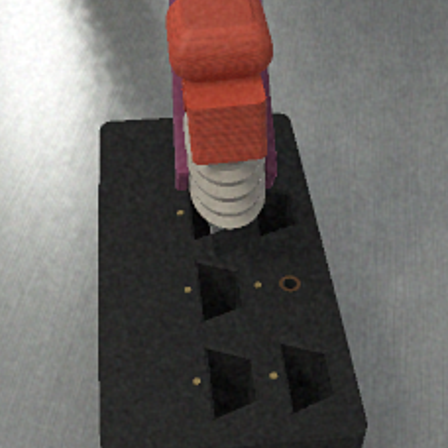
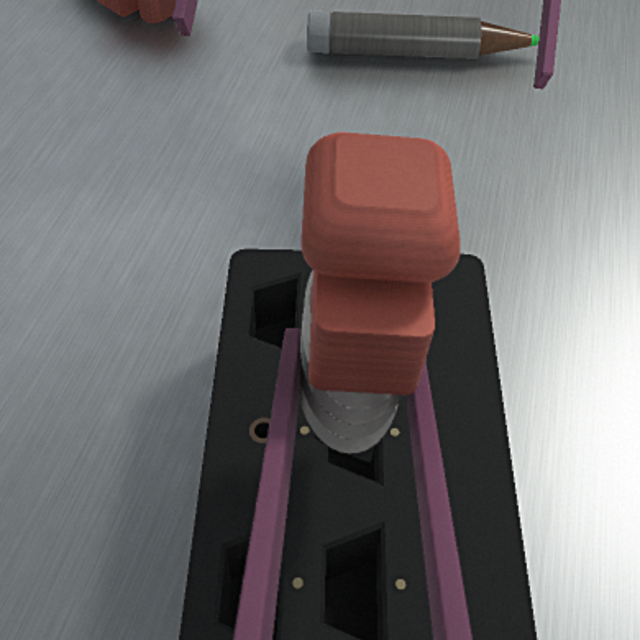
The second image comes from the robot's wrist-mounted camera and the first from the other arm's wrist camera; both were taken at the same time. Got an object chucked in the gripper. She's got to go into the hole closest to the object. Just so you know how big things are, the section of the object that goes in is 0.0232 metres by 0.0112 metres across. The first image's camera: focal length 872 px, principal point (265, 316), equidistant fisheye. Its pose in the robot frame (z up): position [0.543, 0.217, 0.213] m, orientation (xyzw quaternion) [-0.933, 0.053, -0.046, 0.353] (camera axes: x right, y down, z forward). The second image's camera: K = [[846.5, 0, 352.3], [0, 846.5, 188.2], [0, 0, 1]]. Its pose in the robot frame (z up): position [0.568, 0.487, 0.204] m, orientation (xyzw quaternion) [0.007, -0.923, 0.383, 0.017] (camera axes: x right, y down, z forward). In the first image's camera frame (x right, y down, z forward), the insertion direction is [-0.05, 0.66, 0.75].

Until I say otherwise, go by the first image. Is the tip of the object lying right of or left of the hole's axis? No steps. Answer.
right
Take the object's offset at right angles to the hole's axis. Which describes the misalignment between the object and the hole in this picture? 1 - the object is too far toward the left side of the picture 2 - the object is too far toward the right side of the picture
2
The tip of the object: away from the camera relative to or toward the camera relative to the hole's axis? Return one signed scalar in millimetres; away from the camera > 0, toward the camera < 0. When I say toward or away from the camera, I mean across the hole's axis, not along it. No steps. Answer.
6.3
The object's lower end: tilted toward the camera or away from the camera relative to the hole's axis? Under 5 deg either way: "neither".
neither
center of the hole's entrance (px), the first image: (219, 288)
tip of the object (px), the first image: (230, 233)
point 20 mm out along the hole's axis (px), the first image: (220, 237)
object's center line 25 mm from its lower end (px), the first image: (225, 164)
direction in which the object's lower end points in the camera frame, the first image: [0.02, 0.65, 0.76]
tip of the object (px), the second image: (340, 419)
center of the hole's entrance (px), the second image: (353, 432)
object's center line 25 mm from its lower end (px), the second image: (353, 351)
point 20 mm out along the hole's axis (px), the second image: (357, 384)
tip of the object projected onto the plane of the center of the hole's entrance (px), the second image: (338, 456)
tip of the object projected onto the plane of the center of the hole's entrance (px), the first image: (229, 272)
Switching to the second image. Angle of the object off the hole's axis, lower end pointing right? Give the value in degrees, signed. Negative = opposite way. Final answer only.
-4
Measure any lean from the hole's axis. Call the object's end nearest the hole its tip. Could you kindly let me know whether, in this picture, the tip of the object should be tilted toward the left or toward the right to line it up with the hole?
The tip should be tilted toward the right.
